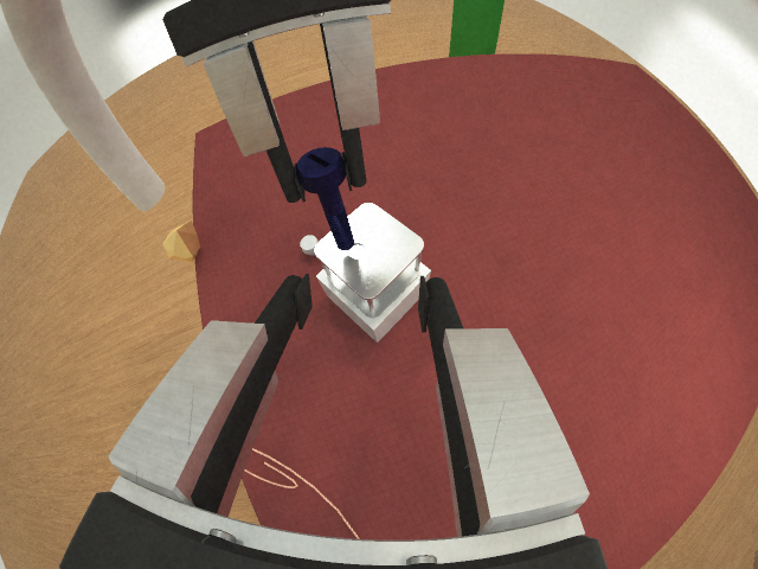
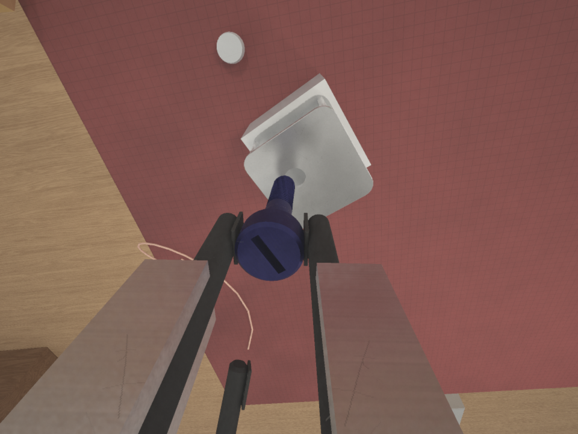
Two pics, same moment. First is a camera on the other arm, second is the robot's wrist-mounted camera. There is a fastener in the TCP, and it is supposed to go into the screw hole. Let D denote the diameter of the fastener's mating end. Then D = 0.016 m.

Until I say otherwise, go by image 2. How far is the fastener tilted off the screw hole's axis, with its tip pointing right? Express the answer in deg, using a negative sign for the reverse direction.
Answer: 2
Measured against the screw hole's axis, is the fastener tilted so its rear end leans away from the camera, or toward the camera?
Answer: toward
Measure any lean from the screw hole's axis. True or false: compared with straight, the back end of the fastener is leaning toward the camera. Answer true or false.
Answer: true
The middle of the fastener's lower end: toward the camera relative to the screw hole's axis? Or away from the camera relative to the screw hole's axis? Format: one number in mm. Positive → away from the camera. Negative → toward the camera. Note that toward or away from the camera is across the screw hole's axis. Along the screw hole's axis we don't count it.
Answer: -0.2
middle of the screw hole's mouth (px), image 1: (357, 250)
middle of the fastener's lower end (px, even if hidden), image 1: (345, 243)
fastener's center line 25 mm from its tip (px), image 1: (339, 225)
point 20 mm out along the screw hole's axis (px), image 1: (354, 238)
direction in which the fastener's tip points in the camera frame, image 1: [0.11, 0.47, 0.88]
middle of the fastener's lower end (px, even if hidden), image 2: (284, 185)
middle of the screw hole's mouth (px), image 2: (295, 178)
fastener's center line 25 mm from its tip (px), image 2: (281, 198)
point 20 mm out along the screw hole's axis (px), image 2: (295, 189)
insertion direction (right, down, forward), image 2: [0.03, -0.53, 0.85]
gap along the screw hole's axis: 15.0 mm
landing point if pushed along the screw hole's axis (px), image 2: (285, 177)
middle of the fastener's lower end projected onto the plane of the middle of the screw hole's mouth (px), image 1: (348, 252)
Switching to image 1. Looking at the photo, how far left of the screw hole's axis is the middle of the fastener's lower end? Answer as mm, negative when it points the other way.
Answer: 7.8
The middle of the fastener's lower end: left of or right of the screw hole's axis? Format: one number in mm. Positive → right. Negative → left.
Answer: -7.8
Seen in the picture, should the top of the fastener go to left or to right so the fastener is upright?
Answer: right
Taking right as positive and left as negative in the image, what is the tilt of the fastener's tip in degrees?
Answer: 2°
